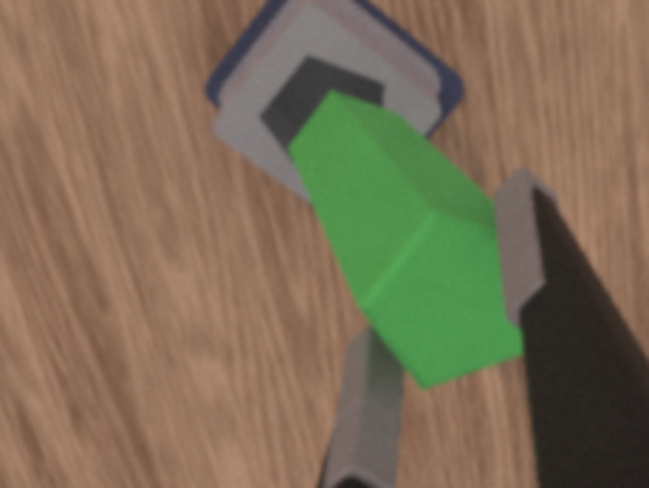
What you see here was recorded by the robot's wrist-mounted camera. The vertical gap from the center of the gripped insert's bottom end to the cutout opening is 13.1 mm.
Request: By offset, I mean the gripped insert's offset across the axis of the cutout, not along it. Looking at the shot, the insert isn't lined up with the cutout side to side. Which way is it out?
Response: Right
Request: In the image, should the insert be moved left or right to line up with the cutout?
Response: Left
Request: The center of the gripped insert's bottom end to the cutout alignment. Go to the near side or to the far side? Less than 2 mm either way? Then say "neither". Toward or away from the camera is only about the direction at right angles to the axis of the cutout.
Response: near side
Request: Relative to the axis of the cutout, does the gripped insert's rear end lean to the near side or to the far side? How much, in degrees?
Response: 6 degrees to the near side
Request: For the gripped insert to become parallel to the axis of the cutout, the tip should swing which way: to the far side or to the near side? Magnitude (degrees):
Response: 6 degrees to the near side
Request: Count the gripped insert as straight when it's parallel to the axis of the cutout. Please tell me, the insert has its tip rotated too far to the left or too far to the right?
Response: Too far to the left.
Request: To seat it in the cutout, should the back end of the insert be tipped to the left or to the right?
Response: left
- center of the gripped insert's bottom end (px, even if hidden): (348, 147)
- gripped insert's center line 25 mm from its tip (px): (364, 169)
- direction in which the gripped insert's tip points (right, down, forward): [-0.25, -0.32, 0.92]
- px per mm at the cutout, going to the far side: 3.5
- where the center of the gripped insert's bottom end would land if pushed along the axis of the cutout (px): (348, 132)
